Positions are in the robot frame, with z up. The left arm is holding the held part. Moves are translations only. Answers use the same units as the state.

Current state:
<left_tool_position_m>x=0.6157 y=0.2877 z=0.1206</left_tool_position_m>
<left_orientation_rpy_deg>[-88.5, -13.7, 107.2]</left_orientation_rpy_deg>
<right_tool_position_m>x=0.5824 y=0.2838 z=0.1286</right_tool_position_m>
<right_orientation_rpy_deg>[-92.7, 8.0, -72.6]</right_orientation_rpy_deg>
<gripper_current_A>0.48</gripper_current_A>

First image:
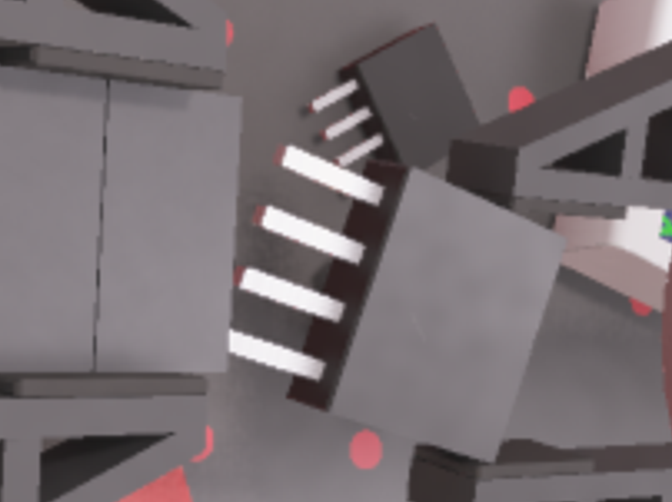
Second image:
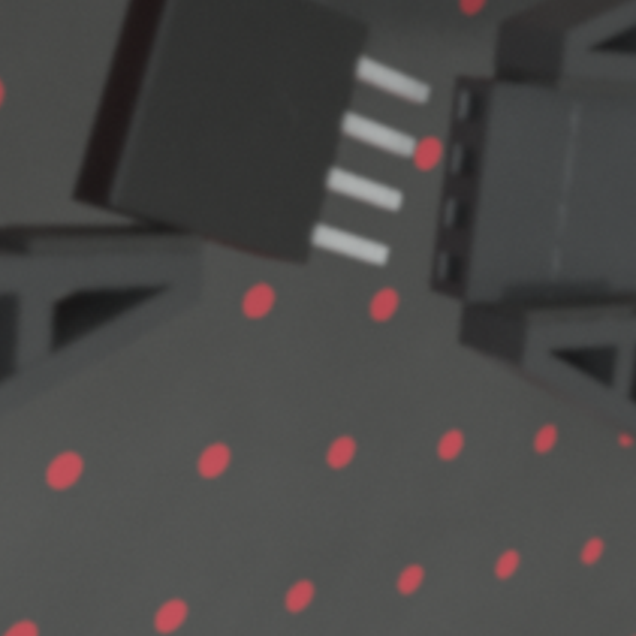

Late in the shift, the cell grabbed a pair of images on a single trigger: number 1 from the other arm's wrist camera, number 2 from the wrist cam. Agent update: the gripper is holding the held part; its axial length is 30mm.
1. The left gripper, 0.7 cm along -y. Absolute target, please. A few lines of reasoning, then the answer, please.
Now at x=0.6157 y=0.2877 z=0.1206
Move by x=0.0000 y=-0.0070 z=0.0000
x: 0.6157 + 0.0000 = 0.6157
y: 0.2877 - 0.0070 = 0.2807
z: 0.1206 + 0.0000 = 0.1206
Final answer: x=0.6157 y=0.2807 z=0.1206
